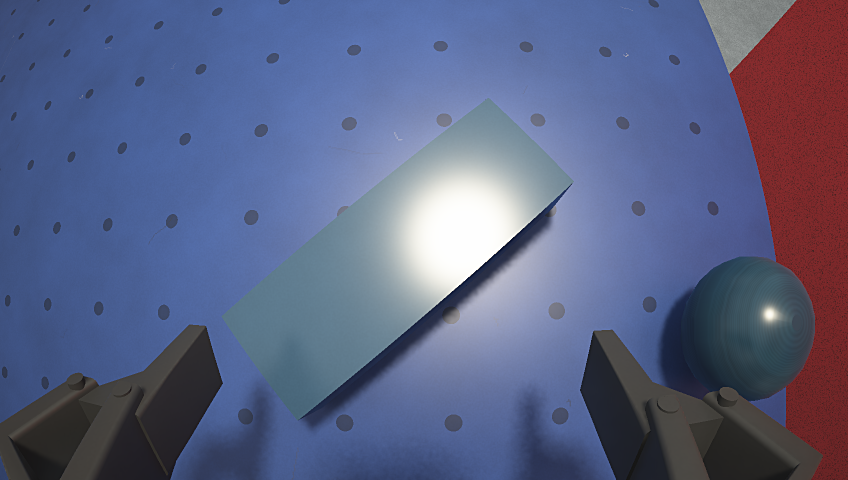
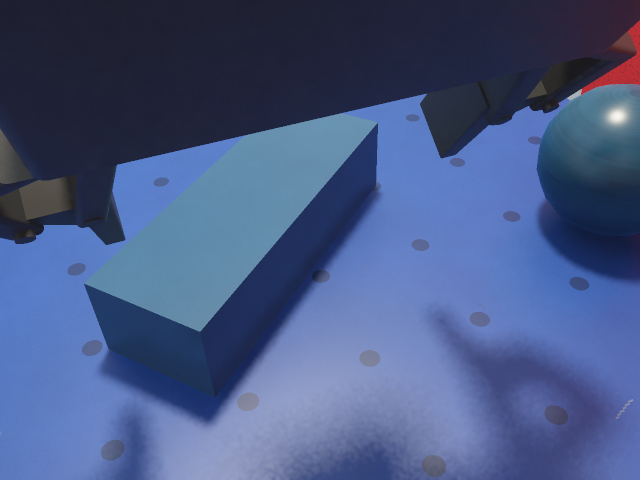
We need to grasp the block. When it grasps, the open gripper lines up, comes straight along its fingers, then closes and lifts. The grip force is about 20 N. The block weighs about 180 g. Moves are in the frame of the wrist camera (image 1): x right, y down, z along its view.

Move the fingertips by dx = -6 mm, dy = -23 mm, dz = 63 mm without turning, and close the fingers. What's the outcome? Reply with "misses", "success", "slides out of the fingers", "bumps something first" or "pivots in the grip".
bumps something first
